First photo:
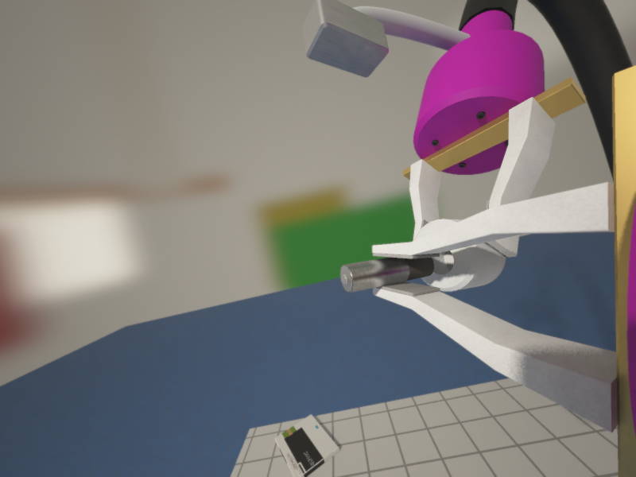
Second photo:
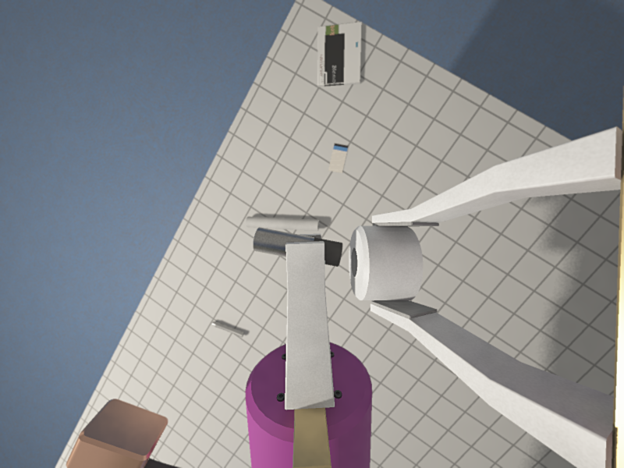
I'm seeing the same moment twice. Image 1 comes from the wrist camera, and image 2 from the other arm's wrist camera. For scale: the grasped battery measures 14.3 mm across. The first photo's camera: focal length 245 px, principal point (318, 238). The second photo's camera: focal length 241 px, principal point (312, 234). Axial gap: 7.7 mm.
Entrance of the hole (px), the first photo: (439, 260)
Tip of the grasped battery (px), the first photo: (424, 263)
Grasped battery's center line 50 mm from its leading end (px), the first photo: (345, 278)
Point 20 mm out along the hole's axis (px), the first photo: (415, 262)
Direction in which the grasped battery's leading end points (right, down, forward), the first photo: [0.94, -0.12, 0.32]
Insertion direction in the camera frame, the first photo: [0.88, -0.02, 0.47]
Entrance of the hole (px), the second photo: (354, 262)
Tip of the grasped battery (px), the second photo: (340, 254)
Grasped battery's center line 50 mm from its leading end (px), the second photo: (256, 239)
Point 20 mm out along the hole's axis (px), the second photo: (319, 262)
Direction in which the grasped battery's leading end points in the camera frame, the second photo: [0.98, 0.18, -0.03]
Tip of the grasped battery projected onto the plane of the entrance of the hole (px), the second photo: (353, 254)
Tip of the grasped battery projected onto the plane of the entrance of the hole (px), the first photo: (433, 262)

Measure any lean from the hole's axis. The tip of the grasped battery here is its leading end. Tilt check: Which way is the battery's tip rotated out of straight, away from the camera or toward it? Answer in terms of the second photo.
The tip is rotated 3° toward the camera.

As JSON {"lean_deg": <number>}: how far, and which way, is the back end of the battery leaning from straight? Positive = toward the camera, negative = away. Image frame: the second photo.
{"lean_deg": -3}

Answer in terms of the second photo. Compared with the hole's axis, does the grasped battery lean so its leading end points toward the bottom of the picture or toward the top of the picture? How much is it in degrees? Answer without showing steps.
Down, 10 deg

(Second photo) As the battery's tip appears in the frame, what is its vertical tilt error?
Tip tilted down

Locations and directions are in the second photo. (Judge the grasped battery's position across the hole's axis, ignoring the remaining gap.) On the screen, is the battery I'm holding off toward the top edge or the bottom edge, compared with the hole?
top

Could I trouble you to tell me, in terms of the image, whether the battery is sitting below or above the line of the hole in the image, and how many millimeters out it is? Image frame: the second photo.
Above, 4.3 mm

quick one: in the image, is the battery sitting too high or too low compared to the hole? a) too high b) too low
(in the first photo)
b

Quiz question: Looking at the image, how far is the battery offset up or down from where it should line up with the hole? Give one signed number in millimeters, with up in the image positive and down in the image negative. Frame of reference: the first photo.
-1.3 mm
